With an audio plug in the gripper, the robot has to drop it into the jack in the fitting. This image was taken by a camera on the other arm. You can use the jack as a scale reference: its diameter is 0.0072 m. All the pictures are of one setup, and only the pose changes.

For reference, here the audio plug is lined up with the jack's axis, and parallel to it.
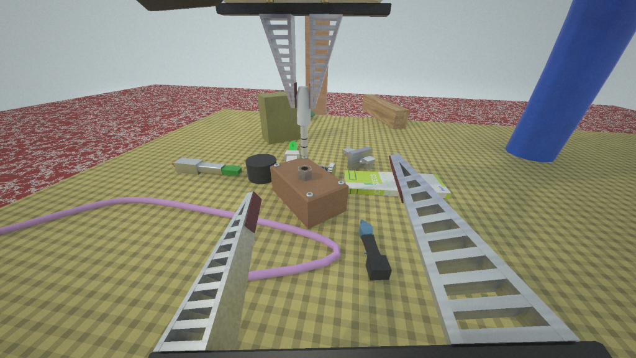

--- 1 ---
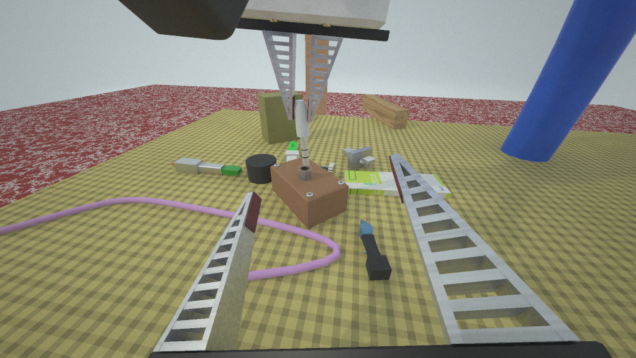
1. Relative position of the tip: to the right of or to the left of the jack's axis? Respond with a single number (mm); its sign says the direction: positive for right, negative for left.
+2
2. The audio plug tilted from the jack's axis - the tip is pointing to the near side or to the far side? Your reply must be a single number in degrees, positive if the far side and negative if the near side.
-1
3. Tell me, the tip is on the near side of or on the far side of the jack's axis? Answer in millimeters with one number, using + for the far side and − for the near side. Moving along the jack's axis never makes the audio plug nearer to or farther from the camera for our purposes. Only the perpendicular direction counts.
0
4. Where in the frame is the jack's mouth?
(304, 168)
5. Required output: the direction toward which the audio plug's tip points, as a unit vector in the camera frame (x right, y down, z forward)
[0.06, 0.86, 0.50]

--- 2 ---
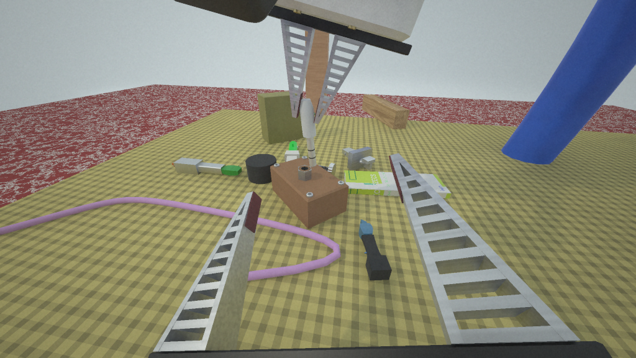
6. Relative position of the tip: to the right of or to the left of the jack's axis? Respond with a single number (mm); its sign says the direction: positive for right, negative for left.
+8
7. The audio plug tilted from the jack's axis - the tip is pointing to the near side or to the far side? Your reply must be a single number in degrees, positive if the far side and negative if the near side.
+1
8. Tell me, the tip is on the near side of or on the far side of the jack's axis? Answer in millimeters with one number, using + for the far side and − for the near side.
-6
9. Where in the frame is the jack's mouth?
(304, 168)
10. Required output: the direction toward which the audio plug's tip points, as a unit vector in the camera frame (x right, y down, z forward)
[0.09, 0.84, 0.54]

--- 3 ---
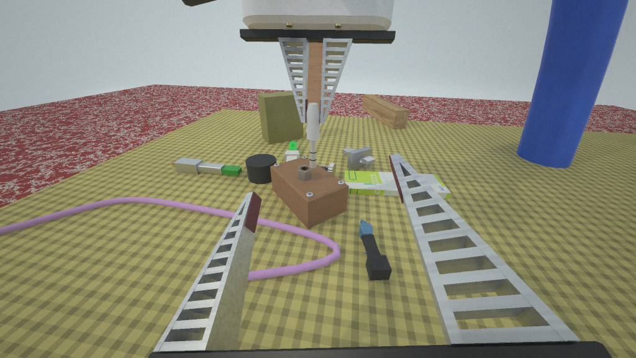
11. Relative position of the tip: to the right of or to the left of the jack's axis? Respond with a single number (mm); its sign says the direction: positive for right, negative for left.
+8
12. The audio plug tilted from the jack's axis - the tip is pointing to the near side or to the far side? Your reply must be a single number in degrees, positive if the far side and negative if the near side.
0
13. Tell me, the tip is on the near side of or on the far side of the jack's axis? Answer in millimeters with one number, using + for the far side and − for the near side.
-1
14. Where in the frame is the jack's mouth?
(304, 168)
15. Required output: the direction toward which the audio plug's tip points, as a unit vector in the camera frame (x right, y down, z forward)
[-0.02, 0.86, 0.52]

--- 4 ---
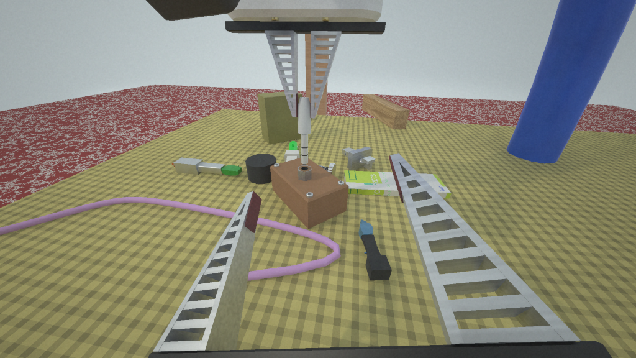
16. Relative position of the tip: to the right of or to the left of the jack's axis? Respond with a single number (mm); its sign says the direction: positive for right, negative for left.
0
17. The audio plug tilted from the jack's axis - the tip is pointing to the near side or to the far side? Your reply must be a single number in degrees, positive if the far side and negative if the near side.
-5
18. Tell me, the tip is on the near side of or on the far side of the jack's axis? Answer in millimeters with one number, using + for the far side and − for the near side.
0
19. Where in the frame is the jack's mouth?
(304, 168)
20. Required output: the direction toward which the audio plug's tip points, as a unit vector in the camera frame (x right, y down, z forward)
[-0.02, 0.90, 0.44]

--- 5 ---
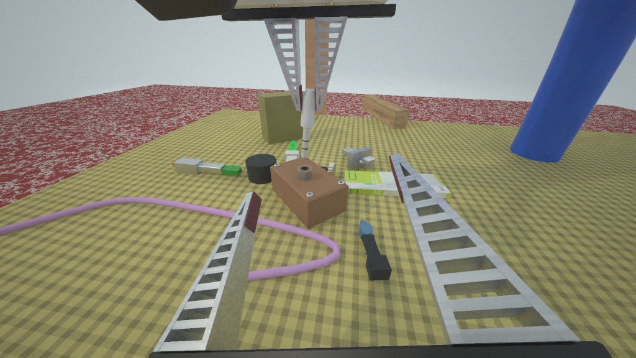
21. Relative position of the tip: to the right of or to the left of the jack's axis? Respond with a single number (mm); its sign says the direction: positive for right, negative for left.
0
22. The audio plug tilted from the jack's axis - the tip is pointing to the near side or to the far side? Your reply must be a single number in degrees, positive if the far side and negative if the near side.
+1
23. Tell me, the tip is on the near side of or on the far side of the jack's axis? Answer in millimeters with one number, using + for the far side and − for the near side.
0
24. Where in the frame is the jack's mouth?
(304, 168)
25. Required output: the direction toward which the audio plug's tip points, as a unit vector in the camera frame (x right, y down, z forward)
[-0.11, 0.85, 0.52]

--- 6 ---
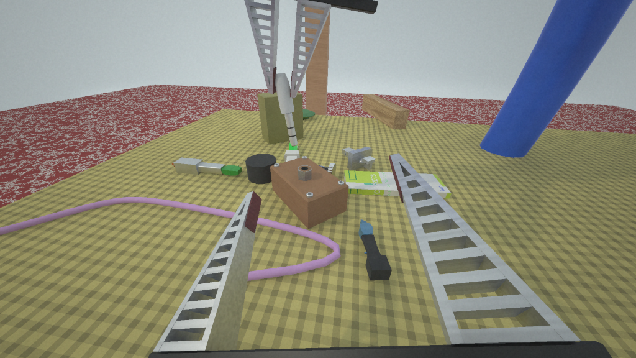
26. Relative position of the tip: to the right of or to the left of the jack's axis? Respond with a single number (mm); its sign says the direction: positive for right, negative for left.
-9
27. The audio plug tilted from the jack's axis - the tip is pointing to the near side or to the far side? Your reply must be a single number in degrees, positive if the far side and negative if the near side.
-3
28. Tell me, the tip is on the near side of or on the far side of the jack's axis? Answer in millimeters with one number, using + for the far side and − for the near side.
+1
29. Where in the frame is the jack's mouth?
(304, 168)
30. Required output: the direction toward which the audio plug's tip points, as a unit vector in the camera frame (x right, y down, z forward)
[0.13, 0.86, 0.49]

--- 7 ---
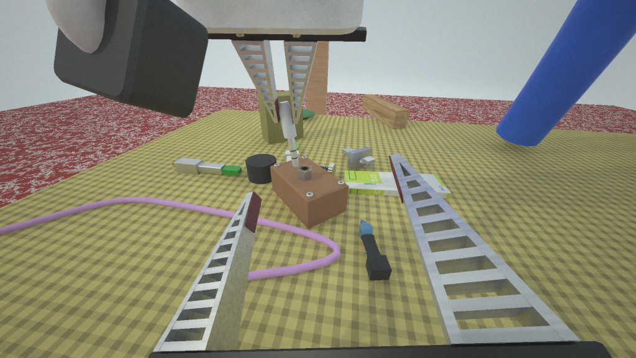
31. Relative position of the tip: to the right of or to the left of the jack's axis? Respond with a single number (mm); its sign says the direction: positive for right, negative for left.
-8
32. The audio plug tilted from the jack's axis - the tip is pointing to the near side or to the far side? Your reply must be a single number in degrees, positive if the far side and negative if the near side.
-1
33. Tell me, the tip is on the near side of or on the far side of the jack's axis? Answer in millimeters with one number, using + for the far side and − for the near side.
+1
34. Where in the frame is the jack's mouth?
(304, 168)
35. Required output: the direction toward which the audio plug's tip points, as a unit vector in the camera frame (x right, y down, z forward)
[0.12, 0.85, 0.51]
